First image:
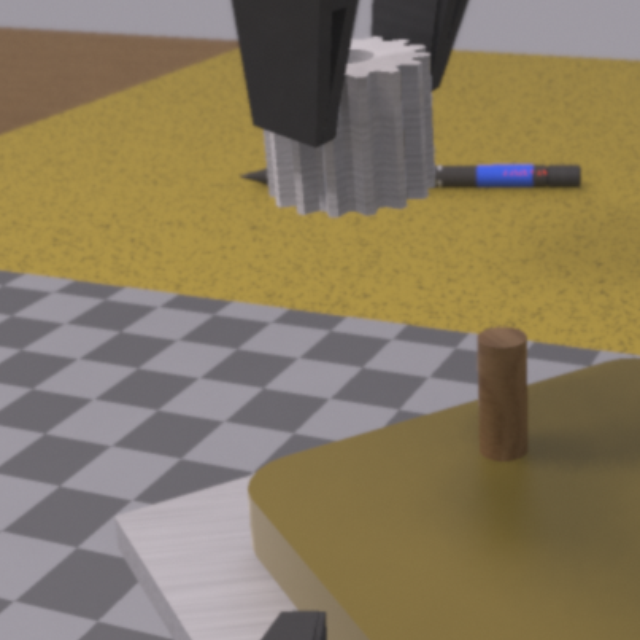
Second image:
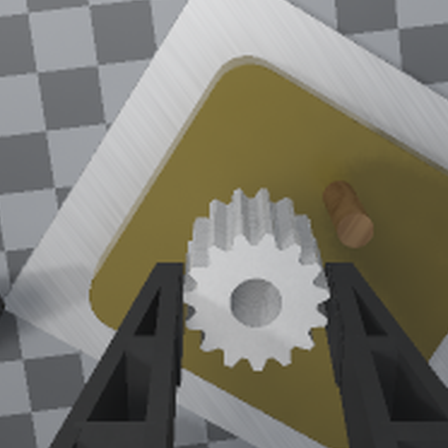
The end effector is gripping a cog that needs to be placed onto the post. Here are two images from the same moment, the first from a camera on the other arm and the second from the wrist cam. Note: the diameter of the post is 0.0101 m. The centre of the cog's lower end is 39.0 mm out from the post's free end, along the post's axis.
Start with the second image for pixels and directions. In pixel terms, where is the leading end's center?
(252, 249)

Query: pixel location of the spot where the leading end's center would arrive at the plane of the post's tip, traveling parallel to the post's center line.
(241, 186)

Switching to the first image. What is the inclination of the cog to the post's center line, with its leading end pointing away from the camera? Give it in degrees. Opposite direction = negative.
+2

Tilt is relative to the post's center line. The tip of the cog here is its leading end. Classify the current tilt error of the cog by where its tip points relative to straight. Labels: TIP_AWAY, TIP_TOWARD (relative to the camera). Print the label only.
TIP_AWAY

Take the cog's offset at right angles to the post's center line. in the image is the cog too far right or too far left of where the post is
too far left

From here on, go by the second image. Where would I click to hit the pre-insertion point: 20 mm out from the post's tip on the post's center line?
(371, 263)

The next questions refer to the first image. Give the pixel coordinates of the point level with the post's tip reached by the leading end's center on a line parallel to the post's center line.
(363, 389)

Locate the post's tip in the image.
(502, 337)

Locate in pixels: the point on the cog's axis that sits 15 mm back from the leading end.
(347, 104)

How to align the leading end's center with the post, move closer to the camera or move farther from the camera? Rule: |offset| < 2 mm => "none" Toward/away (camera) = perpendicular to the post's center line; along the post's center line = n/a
Farther

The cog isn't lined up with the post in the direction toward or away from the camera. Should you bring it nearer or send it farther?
Farther

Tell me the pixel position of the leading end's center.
(353, 187)

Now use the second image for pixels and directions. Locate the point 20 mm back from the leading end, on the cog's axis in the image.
(255, 294)

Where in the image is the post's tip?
(355, 230)

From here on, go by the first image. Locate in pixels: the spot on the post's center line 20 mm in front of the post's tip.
(500, 243)
